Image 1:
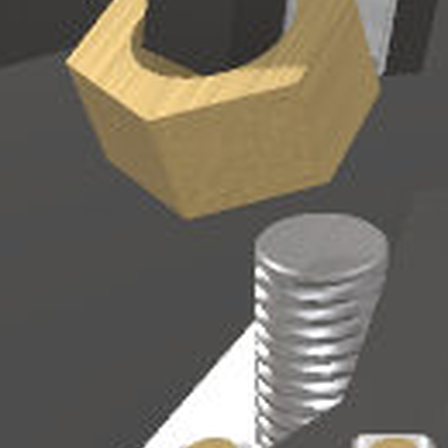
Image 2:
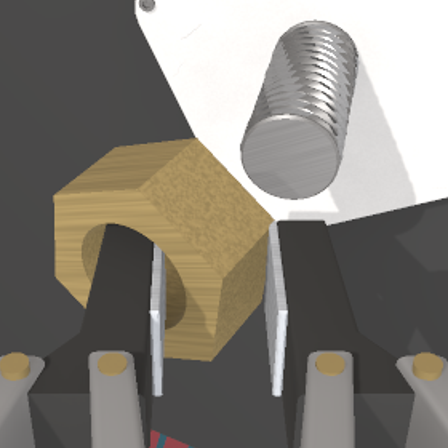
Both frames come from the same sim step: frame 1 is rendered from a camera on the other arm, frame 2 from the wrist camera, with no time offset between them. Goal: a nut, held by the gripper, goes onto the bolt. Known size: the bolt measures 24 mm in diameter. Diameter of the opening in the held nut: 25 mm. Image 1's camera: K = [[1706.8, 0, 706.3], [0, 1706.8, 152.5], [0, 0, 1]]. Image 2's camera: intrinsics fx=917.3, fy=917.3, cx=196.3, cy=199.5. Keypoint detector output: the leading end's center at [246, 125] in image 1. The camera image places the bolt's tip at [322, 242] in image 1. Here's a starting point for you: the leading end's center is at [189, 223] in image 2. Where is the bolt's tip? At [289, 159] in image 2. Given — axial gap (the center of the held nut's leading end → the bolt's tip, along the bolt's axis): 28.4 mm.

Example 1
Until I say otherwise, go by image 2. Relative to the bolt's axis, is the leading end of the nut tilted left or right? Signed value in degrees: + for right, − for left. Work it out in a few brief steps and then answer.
Leading end at [189, 223]
10 mm back along its center line: [162, 249]
If it were straight, that would be at [177, 252]
The difference has a component of 15.9 px left
At about 4.97 px/mm, that's 15.9 / 4.97 = 3.2 mm
Its tail end leans asin(3.2 / 10) = 19° that way, so its leading end points right
=> +19
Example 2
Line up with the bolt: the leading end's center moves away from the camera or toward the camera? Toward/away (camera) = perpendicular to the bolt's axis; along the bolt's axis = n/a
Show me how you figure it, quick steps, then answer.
Image 2: leading end at [189, 223], bolt at [289, 159]
Image 1: leading end at [246, 125], bolt at [322, 242]
Let g be the gap along the axis, d the offset away from image 2's camera, and s the offset to the right in image 2
s ≈ -16.4 mm
In image 2 it looks 18.2 mm out along the axis: 0.54 g + 0.84 d + 0.06 s = 18.2
In image 1 it looks 18.9 mm out along the axis: 0.87 g - 0.43 d + 0.24 s = 18.9
Solving: g = 28.5 mm, d = 4.5 mm
=> Toward
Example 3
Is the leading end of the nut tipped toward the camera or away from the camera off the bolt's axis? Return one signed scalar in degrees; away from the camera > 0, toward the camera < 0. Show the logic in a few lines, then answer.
Leading end at [189, 223]
10 mm back along its center line: [162, 249]
If it were straight, that would be at [177, 252]
The difference has a component of 3.6 px away from the camera
At about 3.79 px/mm, that's 3.6 / 3.79 = 0.9 mm
Its tail end leans asin(0.9 / 10) = 5° that way, so its leading end points toward the camera
=> -5
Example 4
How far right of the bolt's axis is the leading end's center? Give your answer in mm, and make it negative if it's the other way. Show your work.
Leading end at [189, 223], bolt at [289, 159]
Gap along the axis ≈ 28.4 mm
Pushed straight on, it lands at [216, 153]
Its miss has a component of 70.6 px left
Scale that way ≈ 4.31 px/mm
Offset = 70.6 / 4.31 = 16.4 mm
=> -16.4
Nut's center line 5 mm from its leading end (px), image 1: [238, 102]
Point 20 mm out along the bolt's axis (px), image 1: [323, 140]
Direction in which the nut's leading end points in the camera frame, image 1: [0.08, 0.74, 0.67]
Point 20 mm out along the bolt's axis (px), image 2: [275, 209]
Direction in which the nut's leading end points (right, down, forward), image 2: [0.53, -0.50, 0.68]
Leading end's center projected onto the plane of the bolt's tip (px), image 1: [248, 276]
